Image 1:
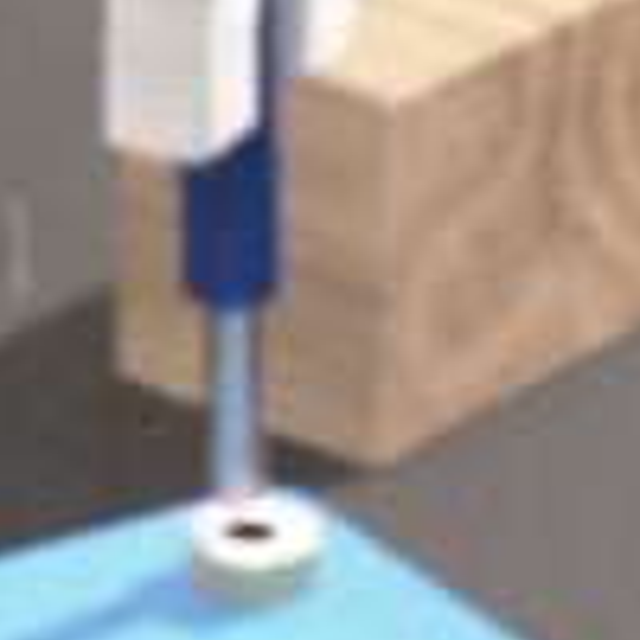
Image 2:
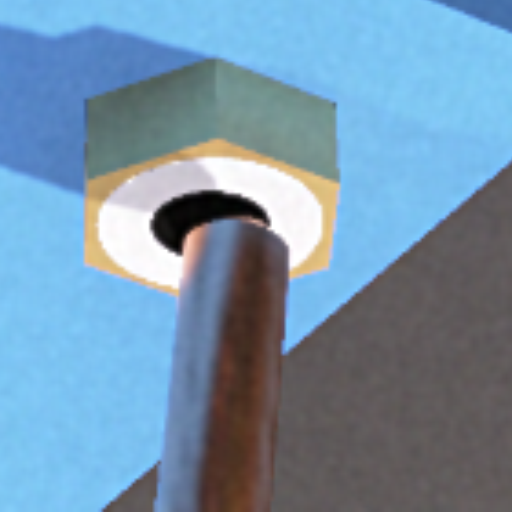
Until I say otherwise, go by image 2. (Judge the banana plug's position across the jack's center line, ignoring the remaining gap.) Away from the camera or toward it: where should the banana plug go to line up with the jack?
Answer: Away from it
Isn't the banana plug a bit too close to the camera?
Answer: Yes
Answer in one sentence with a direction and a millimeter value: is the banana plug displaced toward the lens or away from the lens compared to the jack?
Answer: It is displaced 1.5 mm toward the lens.
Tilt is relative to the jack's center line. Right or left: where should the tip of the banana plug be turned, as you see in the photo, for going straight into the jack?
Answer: left
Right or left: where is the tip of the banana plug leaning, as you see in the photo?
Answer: right
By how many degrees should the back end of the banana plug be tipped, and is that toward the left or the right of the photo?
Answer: 6°, toward the right.
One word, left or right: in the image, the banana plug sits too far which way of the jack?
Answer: right
